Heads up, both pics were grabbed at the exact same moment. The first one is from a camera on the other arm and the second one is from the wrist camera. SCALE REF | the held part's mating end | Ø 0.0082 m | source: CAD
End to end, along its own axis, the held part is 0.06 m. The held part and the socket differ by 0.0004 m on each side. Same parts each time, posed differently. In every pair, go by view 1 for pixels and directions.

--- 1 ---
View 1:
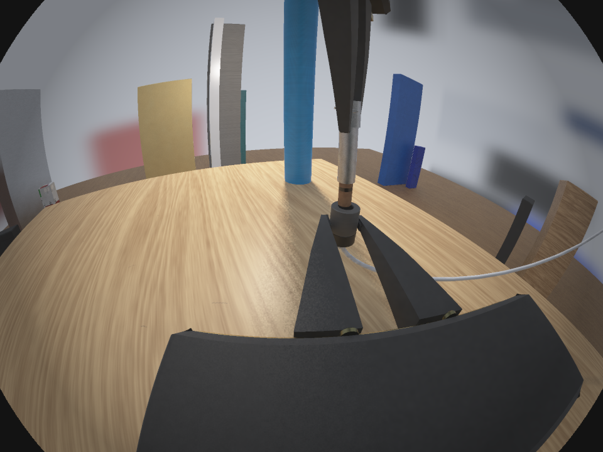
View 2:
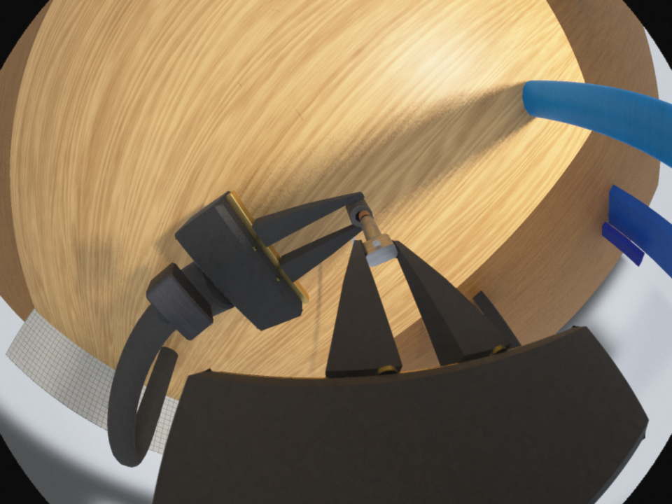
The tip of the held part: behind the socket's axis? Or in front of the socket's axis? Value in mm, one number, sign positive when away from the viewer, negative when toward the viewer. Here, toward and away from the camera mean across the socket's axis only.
2.1
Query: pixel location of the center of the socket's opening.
x=346, y=206
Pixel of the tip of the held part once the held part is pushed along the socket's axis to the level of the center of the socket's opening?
x=344, y=204
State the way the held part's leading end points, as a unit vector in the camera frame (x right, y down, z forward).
[0.02, 0.84, 0.54]
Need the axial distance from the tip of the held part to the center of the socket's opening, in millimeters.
0.4 mm

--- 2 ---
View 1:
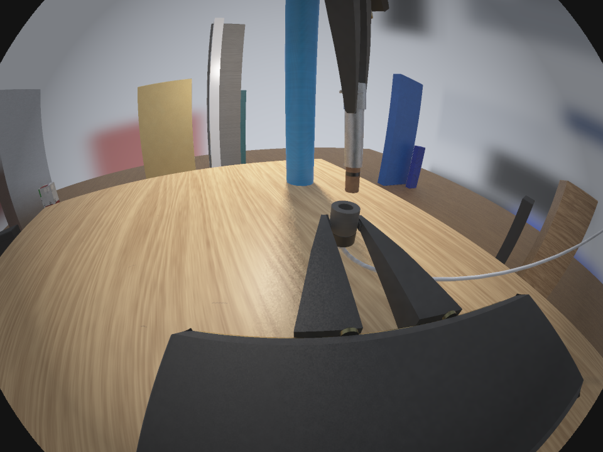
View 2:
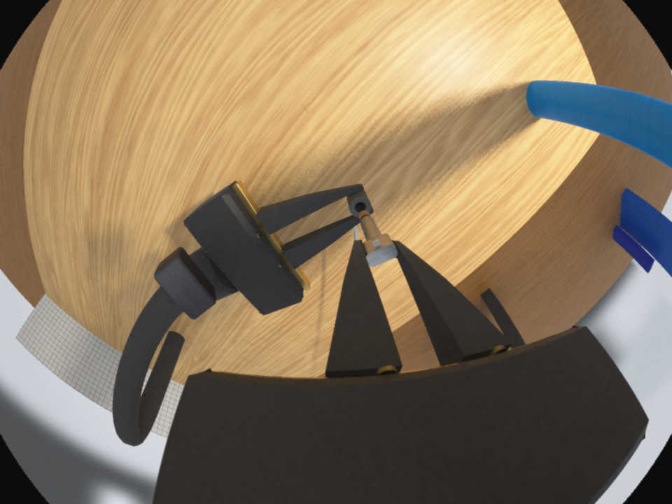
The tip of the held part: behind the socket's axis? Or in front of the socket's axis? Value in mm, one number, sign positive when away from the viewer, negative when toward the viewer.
1.2
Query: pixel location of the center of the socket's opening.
x=346, y=206
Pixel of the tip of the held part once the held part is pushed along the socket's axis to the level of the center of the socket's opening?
x=349, y=206
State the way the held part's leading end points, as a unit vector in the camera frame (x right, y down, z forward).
[0.03, 0.88, 0.48]
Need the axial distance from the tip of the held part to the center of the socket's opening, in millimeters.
9.7 mm

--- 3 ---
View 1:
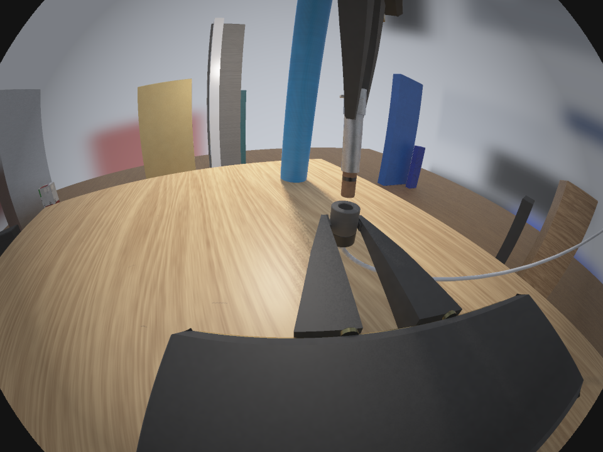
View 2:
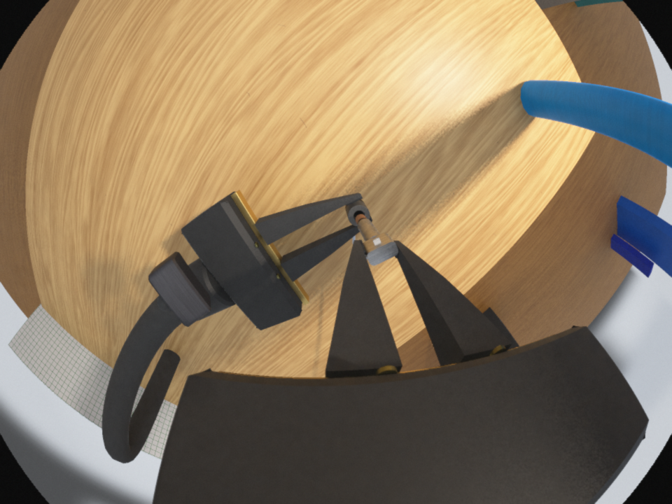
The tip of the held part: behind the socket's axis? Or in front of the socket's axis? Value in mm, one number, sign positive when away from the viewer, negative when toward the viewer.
0.1
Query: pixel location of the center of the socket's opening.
x=346, y=206
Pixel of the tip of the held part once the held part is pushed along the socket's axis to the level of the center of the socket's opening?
x=346, y=206
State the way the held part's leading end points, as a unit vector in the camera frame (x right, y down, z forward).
[-0.02, 0.89, 0.46]
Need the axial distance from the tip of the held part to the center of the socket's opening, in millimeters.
6.8 mm

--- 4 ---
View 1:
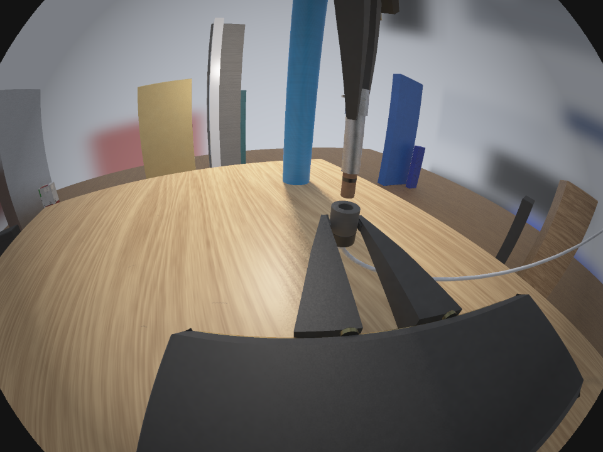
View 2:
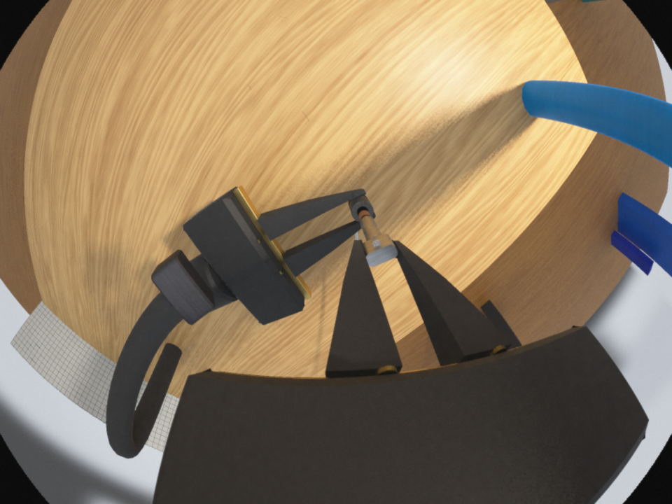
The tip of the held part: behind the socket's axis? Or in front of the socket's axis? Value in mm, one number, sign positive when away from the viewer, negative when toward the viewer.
0.0
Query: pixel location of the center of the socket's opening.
x=346, y=206
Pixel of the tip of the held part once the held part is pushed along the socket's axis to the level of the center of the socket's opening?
x=346, y=206
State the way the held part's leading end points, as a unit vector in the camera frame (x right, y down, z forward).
[-0.03, 0.86, 0.51]
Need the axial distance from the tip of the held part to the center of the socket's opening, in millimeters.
6.6 mm

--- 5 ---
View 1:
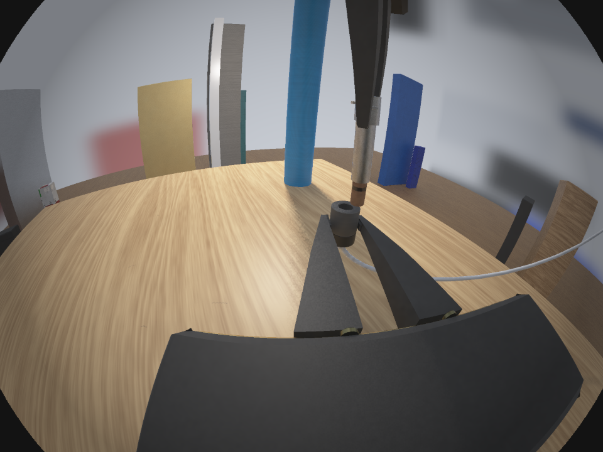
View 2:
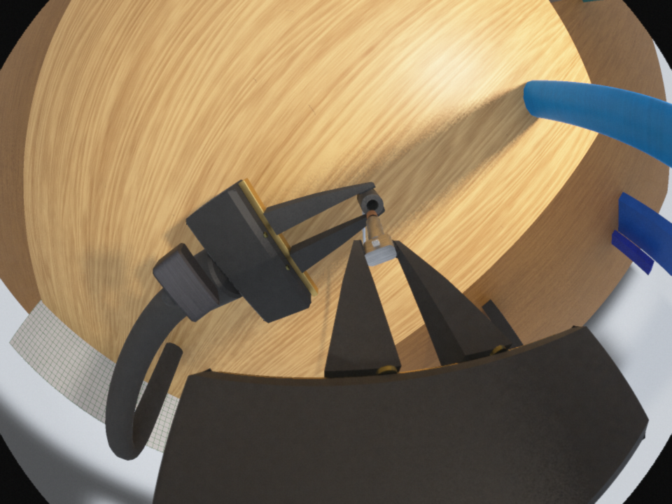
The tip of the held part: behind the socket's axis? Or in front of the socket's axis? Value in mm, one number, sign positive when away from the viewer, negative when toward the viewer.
-1.8
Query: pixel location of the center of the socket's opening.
x=346, y=206
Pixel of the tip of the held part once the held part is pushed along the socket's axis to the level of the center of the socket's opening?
x=356, y=209
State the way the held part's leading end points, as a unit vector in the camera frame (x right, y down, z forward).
[0.01, 0.80, 0.60]
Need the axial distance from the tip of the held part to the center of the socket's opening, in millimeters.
3.9 mm

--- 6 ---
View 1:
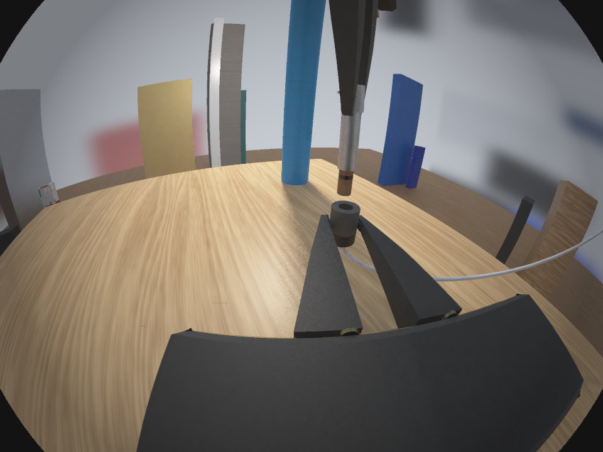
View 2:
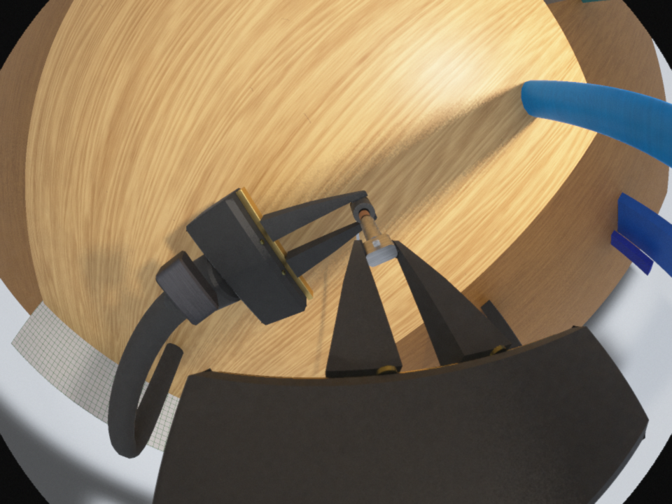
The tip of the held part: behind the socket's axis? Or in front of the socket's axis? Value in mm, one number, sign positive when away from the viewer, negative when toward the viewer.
-1.3
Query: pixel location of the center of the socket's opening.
x=346, y=206
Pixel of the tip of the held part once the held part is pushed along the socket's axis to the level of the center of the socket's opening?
x=342, y=206
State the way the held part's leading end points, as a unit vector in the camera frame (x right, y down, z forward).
[-0.03, 0.86, 0.51]
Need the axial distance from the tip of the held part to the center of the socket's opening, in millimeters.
8.4 mm
